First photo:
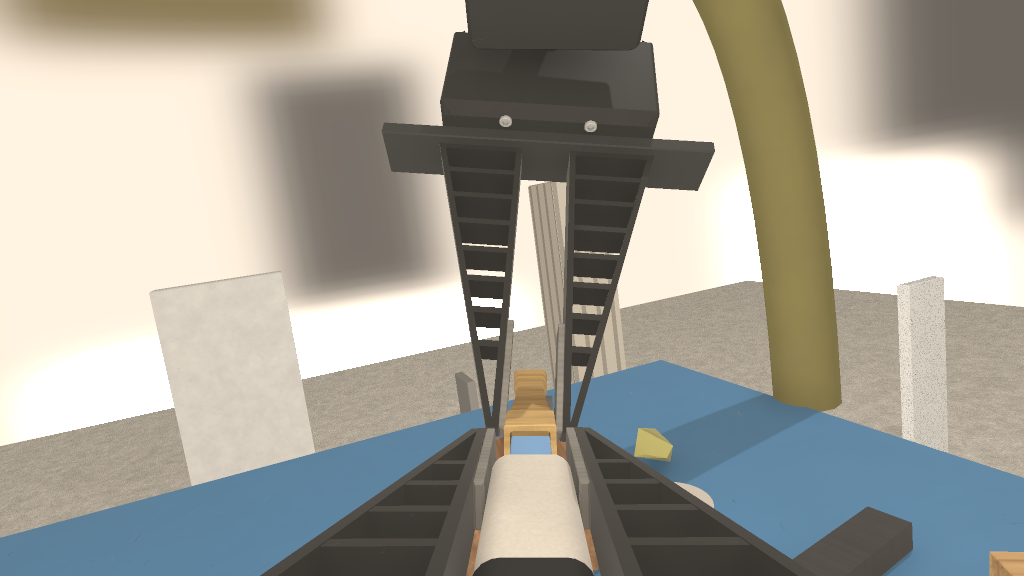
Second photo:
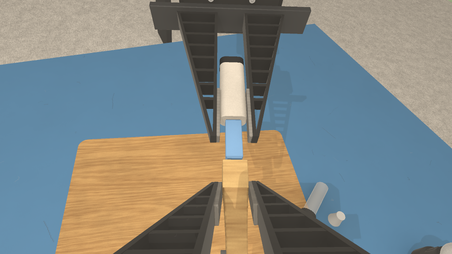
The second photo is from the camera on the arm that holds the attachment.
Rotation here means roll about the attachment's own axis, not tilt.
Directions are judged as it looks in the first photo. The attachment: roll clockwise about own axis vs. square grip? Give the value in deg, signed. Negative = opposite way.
-5

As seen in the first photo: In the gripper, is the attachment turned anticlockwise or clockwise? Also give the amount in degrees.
Anticlockwise, 5 degrees

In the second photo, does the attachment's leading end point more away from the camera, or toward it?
Away

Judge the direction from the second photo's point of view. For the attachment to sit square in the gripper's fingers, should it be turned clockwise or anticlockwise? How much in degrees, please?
Anticlockwise, 5 degrees
